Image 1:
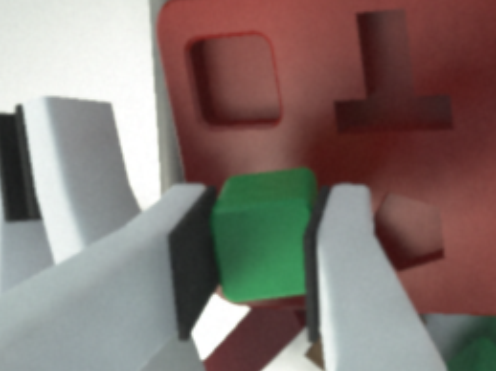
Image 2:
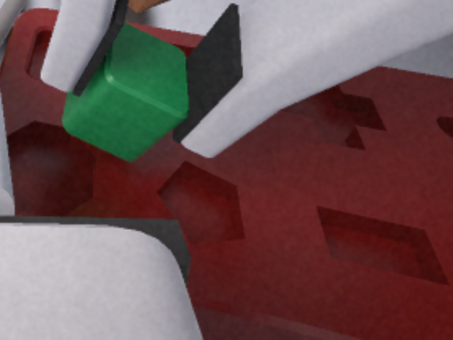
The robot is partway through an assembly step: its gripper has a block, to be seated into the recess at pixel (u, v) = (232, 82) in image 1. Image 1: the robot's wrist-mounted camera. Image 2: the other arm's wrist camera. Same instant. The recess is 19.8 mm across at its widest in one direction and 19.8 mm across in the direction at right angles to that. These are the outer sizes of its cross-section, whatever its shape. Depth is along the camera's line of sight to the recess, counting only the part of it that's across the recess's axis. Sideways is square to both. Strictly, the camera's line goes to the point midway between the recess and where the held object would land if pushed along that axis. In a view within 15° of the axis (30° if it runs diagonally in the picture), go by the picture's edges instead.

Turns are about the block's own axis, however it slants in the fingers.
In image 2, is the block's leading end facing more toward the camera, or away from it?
Away
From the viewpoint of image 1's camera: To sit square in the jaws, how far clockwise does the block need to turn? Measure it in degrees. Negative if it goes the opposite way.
5
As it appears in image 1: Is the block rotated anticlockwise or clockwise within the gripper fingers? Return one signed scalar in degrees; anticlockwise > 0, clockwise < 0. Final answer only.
5
